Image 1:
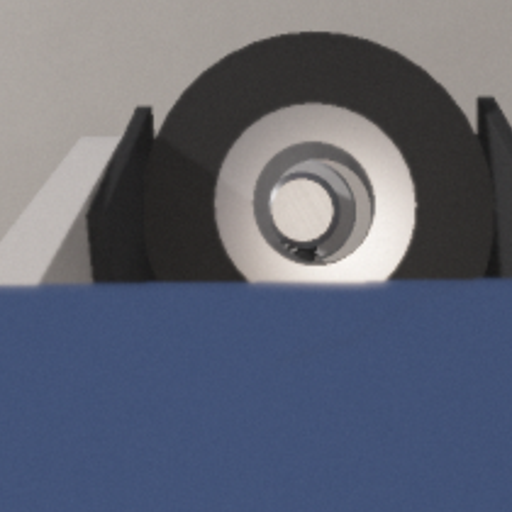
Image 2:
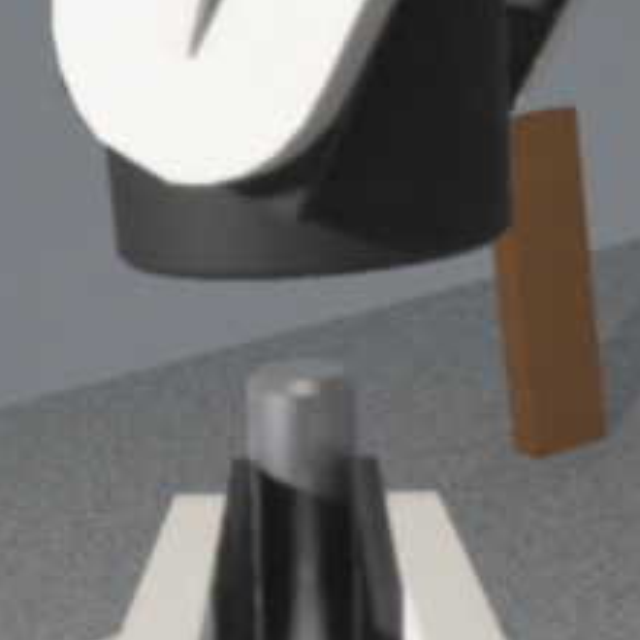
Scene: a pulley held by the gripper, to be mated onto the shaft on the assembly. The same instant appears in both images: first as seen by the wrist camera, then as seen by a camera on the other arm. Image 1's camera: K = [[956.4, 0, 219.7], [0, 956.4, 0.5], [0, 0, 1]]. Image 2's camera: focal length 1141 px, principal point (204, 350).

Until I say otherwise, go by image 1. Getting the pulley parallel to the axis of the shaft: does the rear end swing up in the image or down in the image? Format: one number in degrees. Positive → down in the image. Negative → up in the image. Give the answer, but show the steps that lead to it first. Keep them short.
Leading end at (319, 210)
10 mm back along its center line: (316, 206)
If it were straight, that would be at (320, 210)
The difference has a component of 3.4 px up in the image
At about 9.88 px/mm, that's 3.4 / 9.88 = 0.3 mm
Its rear end leans asin(0.3 / 10) = 2° that way, so its leading end points down in the image
Answer: +2

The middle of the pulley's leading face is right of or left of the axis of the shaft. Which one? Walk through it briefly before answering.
Leading end at (319, 210), shaft at (302, 209)
Gap along the axis ≈ 10.6 mm
Pushed straight on, it lands at (319, 210)
Its miss has a component of 17.2 px right
Scale that way ≈ 8.06 px/mm
Offset = 17.2 / 8.06 = 2.1 mm
Answer: right

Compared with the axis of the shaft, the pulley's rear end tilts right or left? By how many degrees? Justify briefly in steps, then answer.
Leading end at (319, 210)
10 mm back along its center line: (316, 206)
If it were straight, that would be at (320, 210)
The difference has a component of 3.1 px left
At about 9.71 px/mm, that's 3.1 / 9.71 = 0.3 mm
Its rear end leans asin(0.3 / 10) = 2° that way, so its leading end points right
Answer: left, 2°
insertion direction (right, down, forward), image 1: [0.10, 0.21, 0.97]
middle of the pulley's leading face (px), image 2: (311, 243)
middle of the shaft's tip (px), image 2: (301, 369)
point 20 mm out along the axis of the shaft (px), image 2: (295, 132)
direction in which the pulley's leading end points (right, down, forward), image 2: [0.09, 0.97, 0.24]
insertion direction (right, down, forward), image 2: [0.04, 0.97, 0.24]
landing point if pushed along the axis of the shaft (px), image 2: (313, 364)

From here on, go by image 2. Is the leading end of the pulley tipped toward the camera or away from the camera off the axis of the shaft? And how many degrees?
away, 1°
